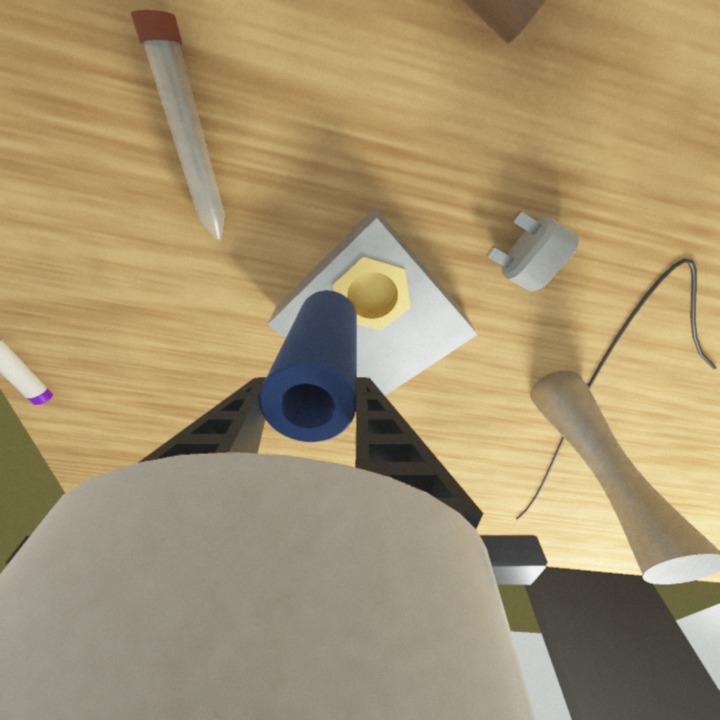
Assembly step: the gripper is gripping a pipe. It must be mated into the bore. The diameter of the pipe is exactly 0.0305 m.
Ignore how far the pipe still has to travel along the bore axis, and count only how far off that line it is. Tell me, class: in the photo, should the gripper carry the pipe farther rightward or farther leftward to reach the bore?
It should carry it farther rightward.

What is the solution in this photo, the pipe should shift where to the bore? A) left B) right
B

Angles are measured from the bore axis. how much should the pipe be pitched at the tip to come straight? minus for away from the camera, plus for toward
+10°

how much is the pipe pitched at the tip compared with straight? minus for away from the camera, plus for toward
-10°
